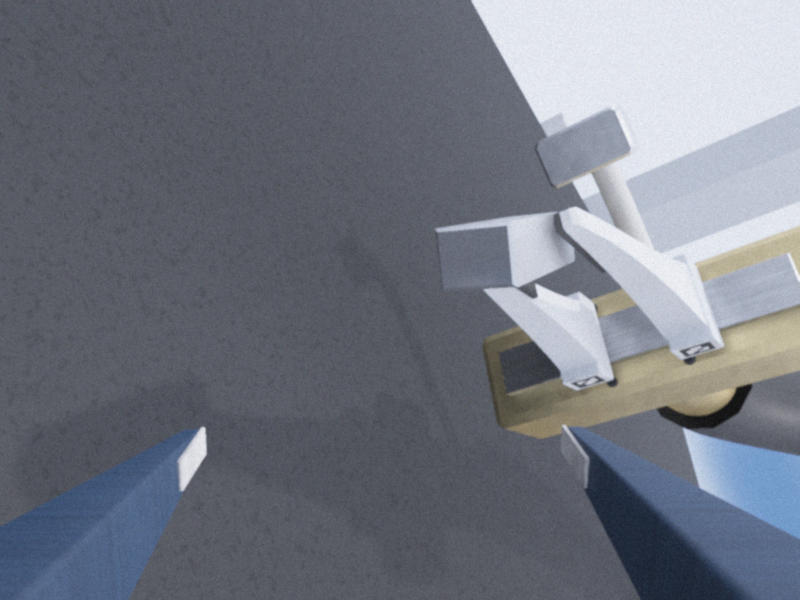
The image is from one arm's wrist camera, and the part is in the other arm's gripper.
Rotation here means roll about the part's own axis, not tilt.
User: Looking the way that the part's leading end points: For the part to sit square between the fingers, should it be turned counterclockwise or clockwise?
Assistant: Clockwise
